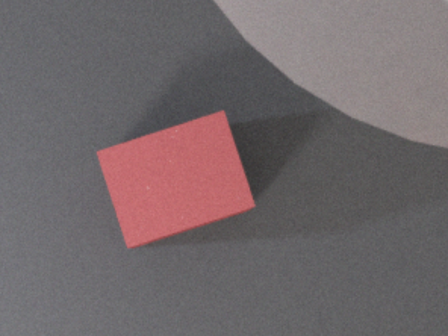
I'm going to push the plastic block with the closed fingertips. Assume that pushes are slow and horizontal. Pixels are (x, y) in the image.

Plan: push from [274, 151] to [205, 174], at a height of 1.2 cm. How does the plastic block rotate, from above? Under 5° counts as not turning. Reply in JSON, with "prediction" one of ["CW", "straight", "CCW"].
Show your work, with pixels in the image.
In the image, it goes mostly left.
The center of mass is at [175, 183].
The push's line passes through the center of mass.
Pushing left, through the center of mass, slides it with almost no turn.
Answer: {"prediction": "straight"}
